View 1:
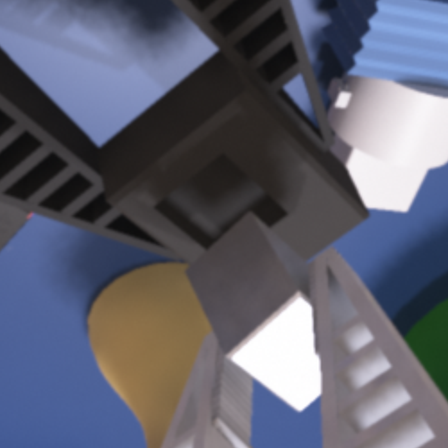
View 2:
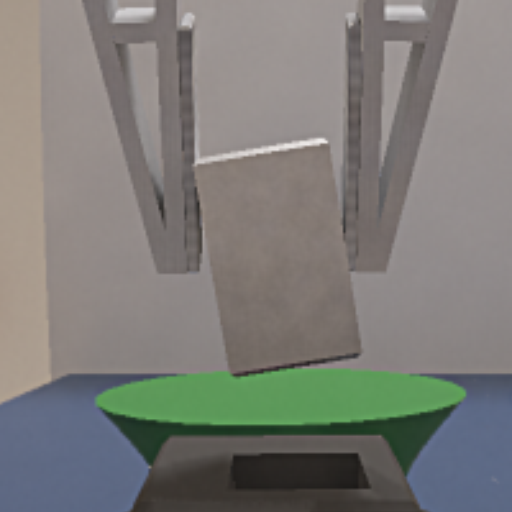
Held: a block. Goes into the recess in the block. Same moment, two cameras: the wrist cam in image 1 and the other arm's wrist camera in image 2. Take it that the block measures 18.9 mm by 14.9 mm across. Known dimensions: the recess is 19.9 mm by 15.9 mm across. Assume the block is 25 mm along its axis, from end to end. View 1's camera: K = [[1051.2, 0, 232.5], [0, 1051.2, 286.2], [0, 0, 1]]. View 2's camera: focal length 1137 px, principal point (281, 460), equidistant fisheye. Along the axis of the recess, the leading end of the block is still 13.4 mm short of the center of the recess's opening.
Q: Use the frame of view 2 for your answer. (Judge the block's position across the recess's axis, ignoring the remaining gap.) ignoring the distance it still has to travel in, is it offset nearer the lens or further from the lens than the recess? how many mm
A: further from the lens, 3.1 mm
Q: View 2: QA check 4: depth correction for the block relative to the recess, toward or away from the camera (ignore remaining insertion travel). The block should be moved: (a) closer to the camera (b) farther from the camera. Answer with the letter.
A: a
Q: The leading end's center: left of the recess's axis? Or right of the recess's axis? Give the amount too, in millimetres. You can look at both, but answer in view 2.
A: Left, 0.3 mm
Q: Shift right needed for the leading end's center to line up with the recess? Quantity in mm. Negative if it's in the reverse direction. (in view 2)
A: 0.3
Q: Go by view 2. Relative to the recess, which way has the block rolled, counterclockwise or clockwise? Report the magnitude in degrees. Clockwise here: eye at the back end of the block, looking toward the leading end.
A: 0°
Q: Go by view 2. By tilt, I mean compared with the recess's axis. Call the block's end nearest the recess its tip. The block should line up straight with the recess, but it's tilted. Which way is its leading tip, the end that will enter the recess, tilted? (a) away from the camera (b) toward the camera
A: a
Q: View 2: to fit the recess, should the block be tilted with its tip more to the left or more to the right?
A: left
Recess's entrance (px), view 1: (222, 210)
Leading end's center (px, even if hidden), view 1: (250, 268)
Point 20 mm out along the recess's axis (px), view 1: (247, 286)
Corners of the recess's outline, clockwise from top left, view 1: (152, 207), (222, 152), (289, 213), (221, 263)
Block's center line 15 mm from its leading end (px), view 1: (279, 319)
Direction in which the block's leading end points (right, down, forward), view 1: [-0.30, -0.56, 0.78]
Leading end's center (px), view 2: (294, 354)
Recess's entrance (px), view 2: (297, 470)
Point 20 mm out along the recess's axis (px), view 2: (296, 301)
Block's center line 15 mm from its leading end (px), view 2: (273, 230)
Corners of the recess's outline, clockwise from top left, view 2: (233, 453), (358, 453), (371, 489), (226, 490)
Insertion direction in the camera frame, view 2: [0.01, 0.98, 0.21]
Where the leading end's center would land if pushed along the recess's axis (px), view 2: (295, 464)
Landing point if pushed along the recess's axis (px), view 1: (233, 218)
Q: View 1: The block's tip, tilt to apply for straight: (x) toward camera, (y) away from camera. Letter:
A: x
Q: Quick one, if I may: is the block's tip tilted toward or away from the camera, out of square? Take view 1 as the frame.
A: Away
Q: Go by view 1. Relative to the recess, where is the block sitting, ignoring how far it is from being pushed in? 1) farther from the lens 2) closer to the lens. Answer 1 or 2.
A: 1
